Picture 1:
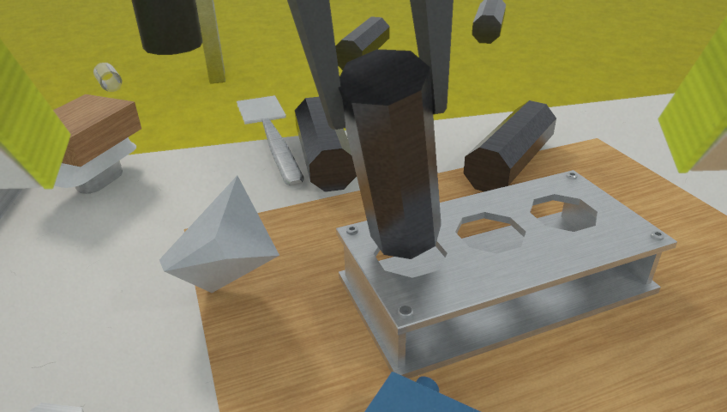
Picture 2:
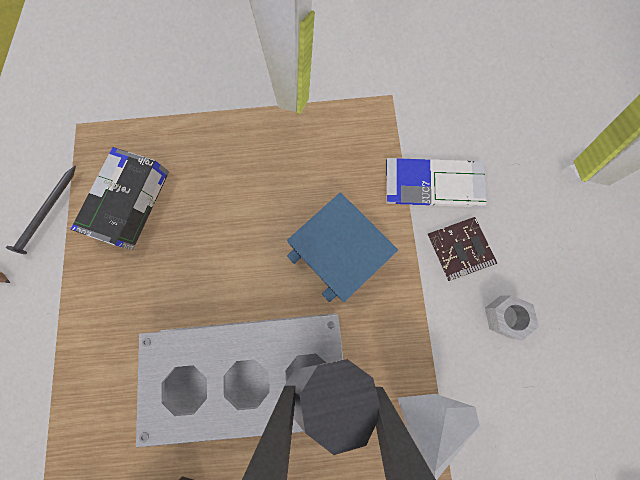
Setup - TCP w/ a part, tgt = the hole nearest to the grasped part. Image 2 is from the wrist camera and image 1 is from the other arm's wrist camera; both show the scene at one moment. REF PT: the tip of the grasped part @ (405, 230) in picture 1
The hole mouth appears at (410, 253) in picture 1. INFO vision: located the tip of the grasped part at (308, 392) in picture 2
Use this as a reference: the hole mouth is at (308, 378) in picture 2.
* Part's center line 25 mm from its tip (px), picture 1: (399, 189)
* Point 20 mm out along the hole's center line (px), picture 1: (411, 212)
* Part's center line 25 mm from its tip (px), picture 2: (315, 395)
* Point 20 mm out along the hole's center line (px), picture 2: (306, 388)
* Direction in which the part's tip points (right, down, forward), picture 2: [-0.18, 0.41, 0.90]
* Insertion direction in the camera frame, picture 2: [0.02, 0.20, 0.98]
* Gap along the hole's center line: 8 mm
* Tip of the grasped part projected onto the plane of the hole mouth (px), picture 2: (308, 388)
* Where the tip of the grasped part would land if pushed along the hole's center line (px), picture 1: (405, 245)
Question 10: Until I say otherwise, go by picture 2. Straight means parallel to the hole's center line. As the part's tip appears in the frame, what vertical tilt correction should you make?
Tip tilted up
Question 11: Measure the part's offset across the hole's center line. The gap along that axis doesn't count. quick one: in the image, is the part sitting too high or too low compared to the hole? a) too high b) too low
b
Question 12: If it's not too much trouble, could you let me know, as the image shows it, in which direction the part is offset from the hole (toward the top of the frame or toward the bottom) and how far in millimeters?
Toward the bottom of the frame, 6 mm
